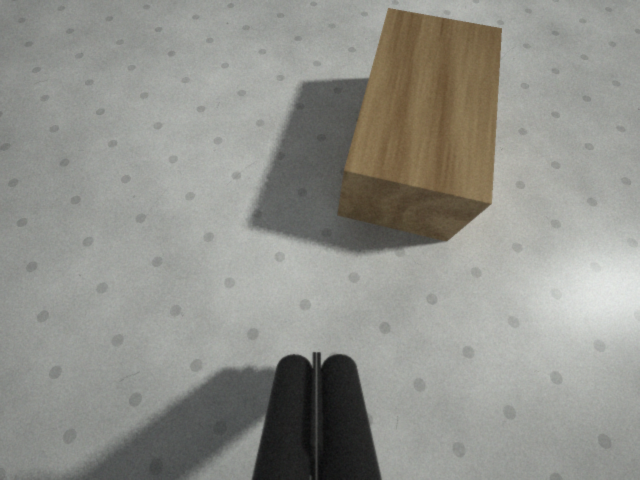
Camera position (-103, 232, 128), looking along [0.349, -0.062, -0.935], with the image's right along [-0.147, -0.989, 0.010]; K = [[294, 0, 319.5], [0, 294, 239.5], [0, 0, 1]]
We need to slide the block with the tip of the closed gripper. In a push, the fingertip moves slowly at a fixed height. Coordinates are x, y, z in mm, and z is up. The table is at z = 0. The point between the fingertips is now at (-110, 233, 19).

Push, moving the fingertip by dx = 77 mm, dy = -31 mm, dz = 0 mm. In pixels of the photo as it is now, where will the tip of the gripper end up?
(362, 167)

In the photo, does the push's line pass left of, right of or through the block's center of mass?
Left of it

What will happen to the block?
It slides, and turns clockwise by about 5° (seen from above).
